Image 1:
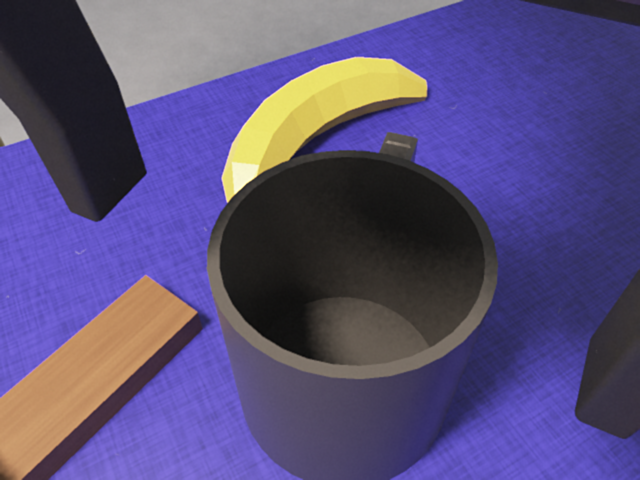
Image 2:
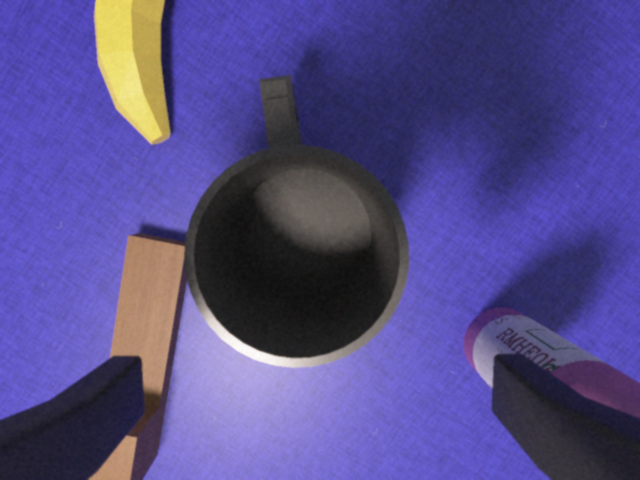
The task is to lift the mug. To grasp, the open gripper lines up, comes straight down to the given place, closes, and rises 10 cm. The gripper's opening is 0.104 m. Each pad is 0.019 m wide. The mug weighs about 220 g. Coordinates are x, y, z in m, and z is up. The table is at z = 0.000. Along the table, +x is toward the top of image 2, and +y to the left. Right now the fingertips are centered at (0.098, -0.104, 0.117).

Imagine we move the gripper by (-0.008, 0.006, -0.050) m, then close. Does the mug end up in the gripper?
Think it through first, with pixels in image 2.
Open fingertips: (179, 350) and (426, 348)
Their height above the table: 0.067 m
Way in: clear.
The fingers overlap it by 0.018 m from their tips.
They meet a corner or a slope.
That's too steep for friction to hold.
Answer: No
